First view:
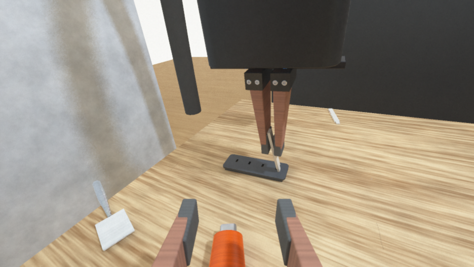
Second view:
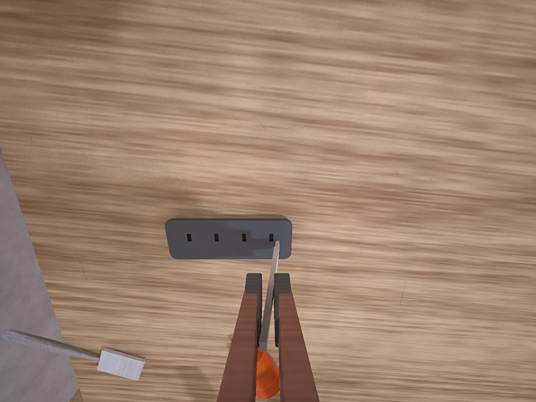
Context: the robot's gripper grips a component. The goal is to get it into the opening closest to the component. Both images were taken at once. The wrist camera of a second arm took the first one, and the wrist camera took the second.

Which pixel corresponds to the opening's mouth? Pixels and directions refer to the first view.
(276, 168)
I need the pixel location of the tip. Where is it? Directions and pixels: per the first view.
(279, 170)
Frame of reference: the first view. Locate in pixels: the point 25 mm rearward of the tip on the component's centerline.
(275, 157)
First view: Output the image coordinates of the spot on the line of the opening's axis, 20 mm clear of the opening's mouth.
(276, 156)
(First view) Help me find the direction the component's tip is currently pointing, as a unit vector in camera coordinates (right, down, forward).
[0.28, 0.76, 0.58]
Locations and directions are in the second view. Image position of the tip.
(277, 243)
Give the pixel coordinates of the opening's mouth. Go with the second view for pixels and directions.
(271, 237)
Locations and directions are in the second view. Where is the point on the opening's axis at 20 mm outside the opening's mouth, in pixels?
(271, 253)
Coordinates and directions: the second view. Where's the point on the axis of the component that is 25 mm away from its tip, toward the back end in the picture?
(273, 271)
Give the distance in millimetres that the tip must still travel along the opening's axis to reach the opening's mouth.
1 mm
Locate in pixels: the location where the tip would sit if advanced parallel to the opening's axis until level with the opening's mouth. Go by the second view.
(277, 243)
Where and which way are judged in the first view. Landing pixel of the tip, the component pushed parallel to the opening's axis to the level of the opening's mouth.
(279, 170)
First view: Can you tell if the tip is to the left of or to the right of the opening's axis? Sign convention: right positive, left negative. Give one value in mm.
3
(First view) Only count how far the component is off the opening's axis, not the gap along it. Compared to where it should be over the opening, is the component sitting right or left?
right
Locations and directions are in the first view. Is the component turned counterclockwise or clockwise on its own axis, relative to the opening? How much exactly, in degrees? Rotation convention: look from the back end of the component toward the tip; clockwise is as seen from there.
Hard to tell from this view: probably between 9.0° clockwise and 23.0° counterclockwise. I'd look again from closer, or from another side.
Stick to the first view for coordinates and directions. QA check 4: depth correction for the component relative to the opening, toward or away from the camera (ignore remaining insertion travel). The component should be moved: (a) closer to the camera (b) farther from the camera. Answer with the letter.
b
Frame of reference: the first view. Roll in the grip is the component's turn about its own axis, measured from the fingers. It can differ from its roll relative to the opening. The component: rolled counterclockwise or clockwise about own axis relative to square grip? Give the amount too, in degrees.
Unclear from this view: probably between 25.0° clockwise and 7.0° counterclockwise. I'd look again from closer, or from another side.
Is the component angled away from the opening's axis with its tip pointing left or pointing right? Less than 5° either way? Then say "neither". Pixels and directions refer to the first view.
Right
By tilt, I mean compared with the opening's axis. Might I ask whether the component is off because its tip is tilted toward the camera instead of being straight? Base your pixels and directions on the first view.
No
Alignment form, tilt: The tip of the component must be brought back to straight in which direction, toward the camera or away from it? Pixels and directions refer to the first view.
The tip must be brought back 9.3° toward the camera.
